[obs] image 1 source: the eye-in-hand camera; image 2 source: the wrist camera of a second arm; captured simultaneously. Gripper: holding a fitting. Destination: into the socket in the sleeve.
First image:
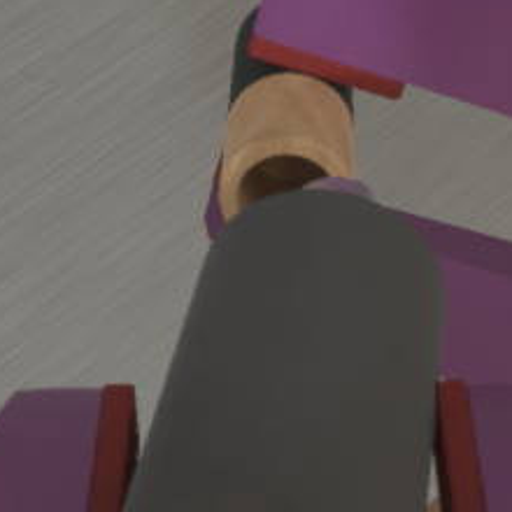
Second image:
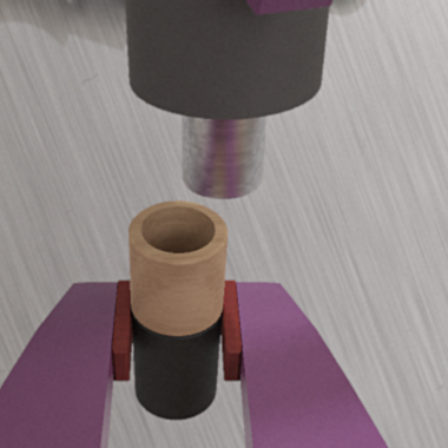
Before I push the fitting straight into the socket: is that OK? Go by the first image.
Not yet. Tilt the fitting's back end 6° to the right, pivoting on its leading end. Shift the fitting 5.1 mm to the left and 4.2 mm further from the camera. Then push it straight in.
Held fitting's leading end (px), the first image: [338, 221]
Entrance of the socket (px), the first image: [286, 199]
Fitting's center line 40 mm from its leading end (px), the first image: [280, 498]
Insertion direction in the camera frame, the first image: [0.02, -0.65, 0.76]
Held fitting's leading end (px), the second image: [222, 179]
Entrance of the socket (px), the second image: [178, 229]
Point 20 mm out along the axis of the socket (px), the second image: [180, 97]
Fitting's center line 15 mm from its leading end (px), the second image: [225, 61]
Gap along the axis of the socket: 11.1 mm
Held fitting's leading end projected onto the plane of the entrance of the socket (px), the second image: [218, 248]
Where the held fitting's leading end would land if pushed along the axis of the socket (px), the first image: [338, 163]

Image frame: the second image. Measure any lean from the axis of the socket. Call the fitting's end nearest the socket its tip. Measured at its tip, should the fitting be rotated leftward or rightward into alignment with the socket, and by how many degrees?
Leftward, 2°

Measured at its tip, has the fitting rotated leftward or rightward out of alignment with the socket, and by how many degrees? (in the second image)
Rightward, 2°
